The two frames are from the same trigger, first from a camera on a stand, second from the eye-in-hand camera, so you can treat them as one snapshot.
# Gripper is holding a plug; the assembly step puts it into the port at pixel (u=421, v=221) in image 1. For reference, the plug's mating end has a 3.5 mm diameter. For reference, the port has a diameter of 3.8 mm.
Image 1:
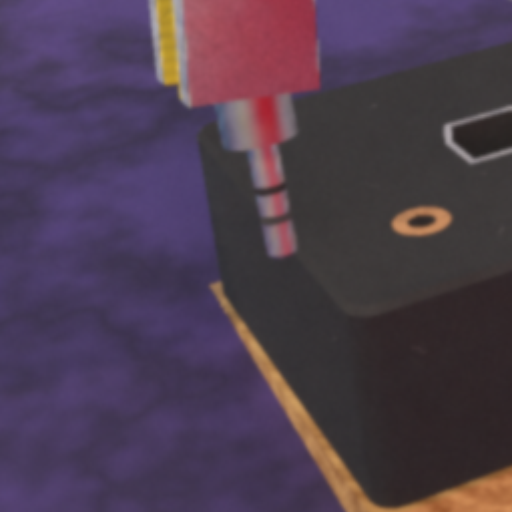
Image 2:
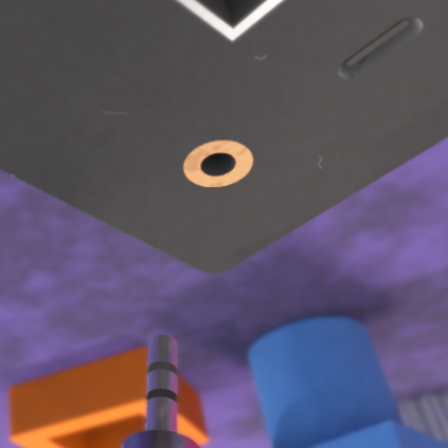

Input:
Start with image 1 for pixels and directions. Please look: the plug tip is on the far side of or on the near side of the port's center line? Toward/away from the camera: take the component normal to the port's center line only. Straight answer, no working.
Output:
Near side
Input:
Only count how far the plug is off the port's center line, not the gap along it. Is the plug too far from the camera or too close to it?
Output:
Too close to the camera, by 17.7 mm.
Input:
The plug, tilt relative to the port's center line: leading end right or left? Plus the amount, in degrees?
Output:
3° right
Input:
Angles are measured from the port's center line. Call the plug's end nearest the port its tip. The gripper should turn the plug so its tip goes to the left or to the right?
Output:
So the tip goes to the left.
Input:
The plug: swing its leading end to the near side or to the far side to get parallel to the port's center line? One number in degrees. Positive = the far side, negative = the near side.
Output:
9
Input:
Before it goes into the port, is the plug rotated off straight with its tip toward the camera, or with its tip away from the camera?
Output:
It's rotated with its tip toward the camera.
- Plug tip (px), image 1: [283, 254]
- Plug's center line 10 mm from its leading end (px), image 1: [267, 171]
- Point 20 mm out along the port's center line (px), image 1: [403, 75]
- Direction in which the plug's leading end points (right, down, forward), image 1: [0.17, 0.97, 0.16]
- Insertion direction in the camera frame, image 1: [0.10, 0.95, 0.30]
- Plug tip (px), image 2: [162, 339]
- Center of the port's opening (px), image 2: [218, 164]
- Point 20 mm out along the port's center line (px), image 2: [254, 333]
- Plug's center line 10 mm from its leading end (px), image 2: [161, 415]
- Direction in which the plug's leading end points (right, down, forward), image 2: [0.10, -0.62, 0.78]
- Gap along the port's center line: 7.3 mm
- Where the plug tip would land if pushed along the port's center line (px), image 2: [157, 288]
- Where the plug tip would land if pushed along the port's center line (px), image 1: [292, 311]
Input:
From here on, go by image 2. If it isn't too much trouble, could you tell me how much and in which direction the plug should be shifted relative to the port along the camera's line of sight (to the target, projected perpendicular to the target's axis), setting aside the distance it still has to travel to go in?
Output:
22.7 mm toward the camera
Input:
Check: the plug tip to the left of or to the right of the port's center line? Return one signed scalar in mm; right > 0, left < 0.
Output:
-9.3
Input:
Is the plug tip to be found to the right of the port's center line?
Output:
No
